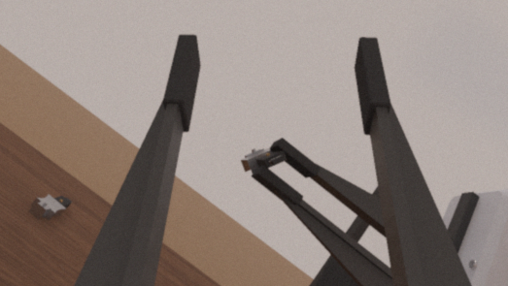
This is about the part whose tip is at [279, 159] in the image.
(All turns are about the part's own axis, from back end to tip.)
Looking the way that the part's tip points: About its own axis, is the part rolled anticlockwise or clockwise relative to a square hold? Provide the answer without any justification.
Anticlockwise

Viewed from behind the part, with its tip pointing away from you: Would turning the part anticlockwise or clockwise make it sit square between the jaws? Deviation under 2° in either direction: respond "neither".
Clockwise

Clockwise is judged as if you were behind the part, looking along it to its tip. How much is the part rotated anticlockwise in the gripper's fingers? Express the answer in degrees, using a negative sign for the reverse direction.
31

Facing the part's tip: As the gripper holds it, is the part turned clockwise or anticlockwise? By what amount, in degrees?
31° clockwise
